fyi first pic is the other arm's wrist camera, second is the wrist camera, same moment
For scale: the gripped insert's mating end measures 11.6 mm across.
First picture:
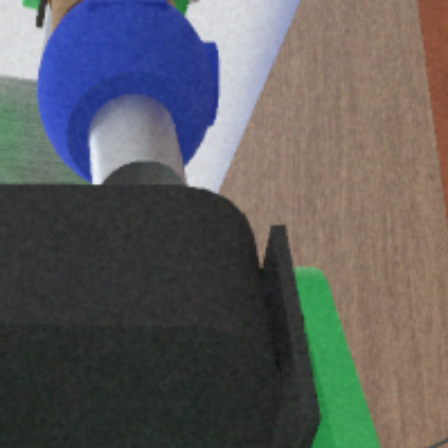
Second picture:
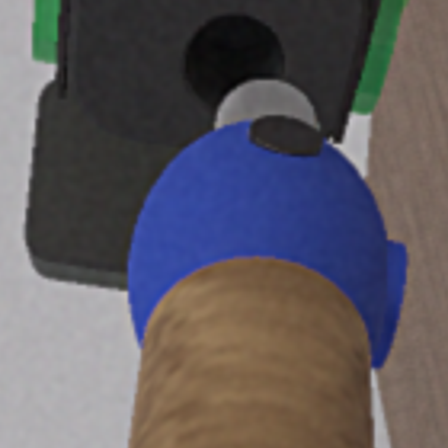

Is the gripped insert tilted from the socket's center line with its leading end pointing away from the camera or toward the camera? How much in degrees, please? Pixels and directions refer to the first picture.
Toward, 3 degrees
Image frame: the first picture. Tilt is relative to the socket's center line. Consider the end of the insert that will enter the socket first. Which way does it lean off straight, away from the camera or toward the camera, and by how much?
Toward the camera, 3°
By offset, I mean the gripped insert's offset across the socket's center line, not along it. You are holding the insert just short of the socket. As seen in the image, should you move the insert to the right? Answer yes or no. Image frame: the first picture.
No
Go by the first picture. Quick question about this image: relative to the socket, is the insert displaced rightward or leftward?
It's displaced rightward.
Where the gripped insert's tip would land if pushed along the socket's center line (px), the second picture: (264,65)
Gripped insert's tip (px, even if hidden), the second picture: (266,129)
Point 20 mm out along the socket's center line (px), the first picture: (113,169)
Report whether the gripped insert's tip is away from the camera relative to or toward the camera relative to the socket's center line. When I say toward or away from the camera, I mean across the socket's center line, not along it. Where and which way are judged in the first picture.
Away
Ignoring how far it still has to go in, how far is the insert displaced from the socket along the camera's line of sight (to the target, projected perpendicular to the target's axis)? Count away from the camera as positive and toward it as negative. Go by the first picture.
+1.0 mm
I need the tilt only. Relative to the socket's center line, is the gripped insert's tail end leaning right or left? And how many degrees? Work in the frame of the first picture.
Left, 3 degrees
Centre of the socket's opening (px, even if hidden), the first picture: (115,270)
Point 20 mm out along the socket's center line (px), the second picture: (235,158)
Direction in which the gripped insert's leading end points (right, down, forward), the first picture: [0.03, 0.67, -0.74]
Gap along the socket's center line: 14.3 mm
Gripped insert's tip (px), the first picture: (142,201)
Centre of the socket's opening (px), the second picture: (235,67)
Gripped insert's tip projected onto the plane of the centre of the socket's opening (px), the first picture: (146,276)
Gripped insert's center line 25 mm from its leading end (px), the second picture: (260,247)
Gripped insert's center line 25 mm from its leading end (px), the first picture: (127,106)
